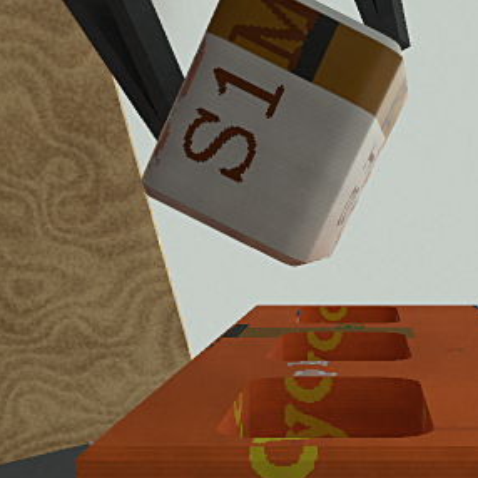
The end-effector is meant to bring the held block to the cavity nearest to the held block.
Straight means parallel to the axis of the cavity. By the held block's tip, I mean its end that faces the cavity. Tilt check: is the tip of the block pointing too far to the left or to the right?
left

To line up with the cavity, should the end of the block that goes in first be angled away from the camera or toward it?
toward

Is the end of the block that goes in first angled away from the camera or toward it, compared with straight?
away

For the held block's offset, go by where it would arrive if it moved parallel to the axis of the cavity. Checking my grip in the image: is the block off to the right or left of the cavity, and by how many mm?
Left, 9.0 mm

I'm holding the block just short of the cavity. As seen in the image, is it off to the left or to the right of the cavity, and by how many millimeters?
To the left, 9.0 mm

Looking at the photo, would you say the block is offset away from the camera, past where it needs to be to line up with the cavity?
Yes

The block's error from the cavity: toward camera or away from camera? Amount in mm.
Away from camera, 5.9 mm.
